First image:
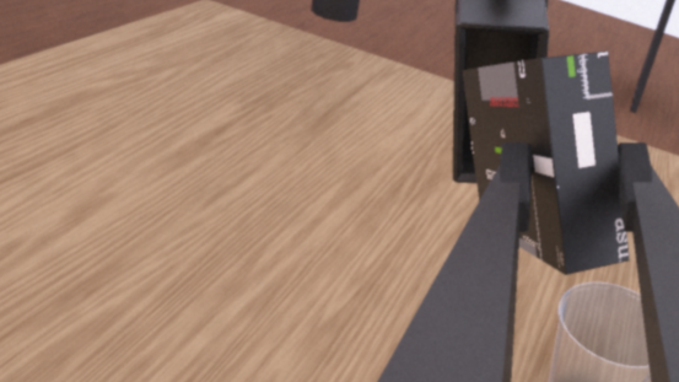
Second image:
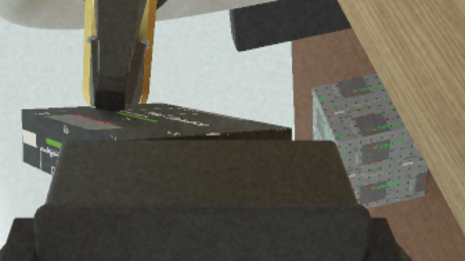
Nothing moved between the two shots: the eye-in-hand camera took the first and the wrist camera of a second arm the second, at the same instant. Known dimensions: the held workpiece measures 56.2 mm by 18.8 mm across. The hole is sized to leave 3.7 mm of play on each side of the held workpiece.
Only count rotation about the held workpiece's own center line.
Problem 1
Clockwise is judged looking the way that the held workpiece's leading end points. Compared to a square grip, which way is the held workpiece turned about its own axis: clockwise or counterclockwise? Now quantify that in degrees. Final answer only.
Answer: 7 degrees counterclockwise
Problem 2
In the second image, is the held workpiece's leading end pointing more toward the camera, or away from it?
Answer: toward
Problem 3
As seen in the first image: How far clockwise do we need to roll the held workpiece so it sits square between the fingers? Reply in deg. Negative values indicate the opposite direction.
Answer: 7
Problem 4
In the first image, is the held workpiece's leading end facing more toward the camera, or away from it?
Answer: away
